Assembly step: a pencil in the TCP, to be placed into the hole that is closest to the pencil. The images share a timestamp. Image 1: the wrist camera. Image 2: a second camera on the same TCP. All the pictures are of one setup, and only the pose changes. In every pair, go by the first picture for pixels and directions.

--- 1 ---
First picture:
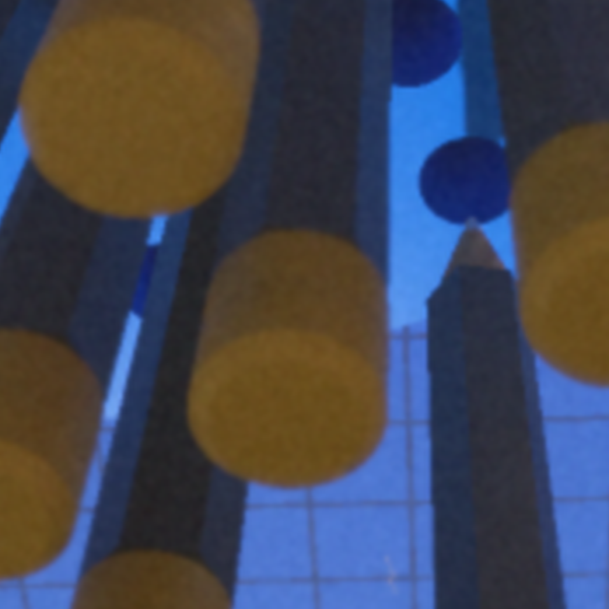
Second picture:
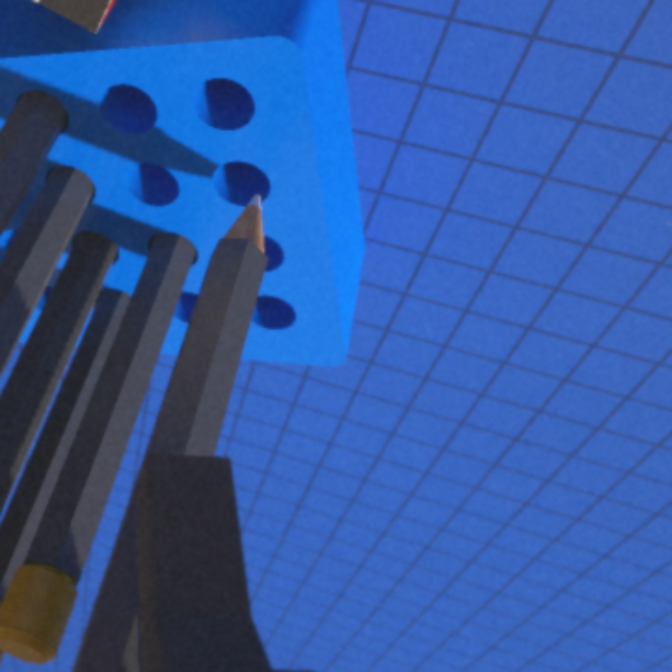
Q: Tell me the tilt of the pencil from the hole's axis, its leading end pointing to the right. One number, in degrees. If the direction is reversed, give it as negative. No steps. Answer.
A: 0
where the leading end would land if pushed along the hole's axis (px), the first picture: (470, 210)
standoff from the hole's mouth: 2.0 mm

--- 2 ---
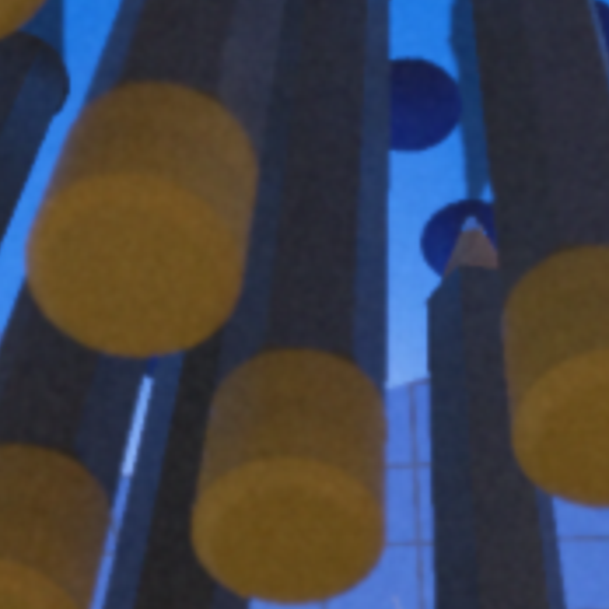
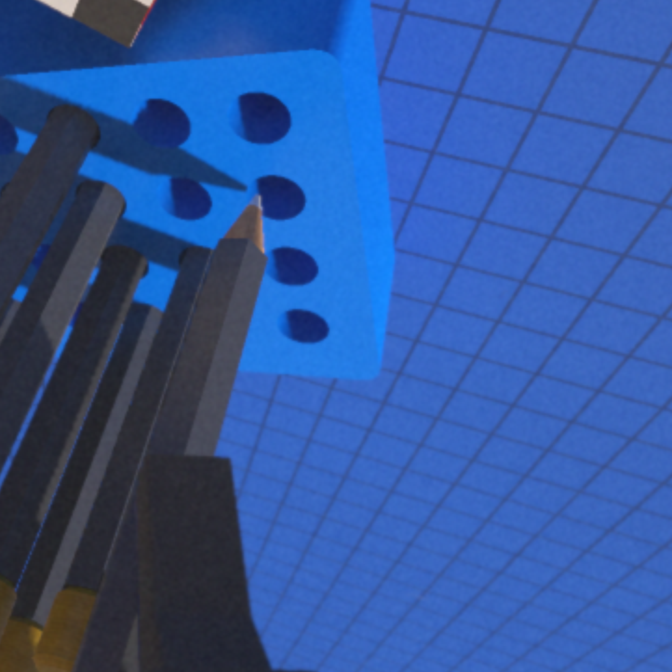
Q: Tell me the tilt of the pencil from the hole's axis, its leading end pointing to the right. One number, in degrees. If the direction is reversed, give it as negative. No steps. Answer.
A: 0
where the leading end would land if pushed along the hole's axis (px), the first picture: (471, 216)
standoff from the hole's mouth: 0.8 mm
